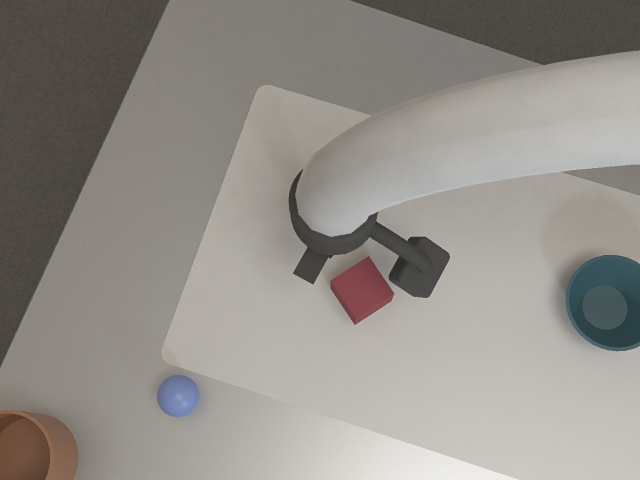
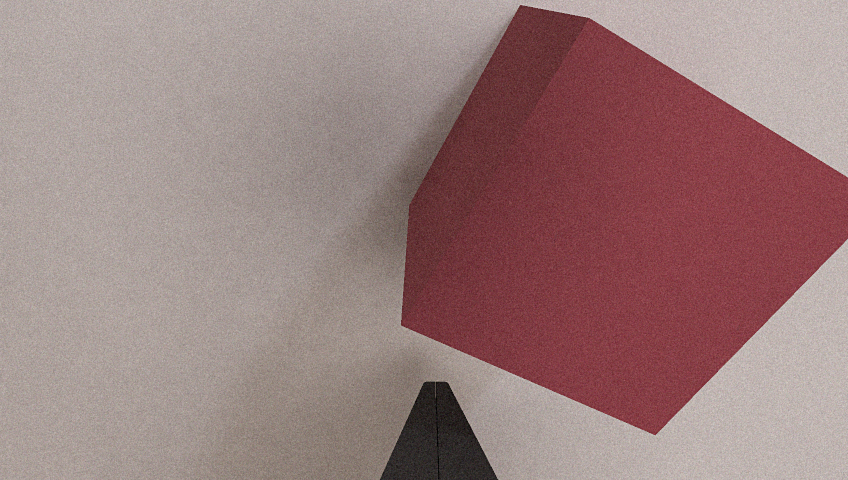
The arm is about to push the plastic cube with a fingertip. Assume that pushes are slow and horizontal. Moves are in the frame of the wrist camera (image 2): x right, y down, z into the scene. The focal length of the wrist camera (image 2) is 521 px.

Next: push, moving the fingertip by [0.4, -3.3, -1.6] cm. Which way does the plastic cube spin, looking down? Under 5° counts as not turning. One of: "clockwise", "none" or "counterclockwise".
clockwise
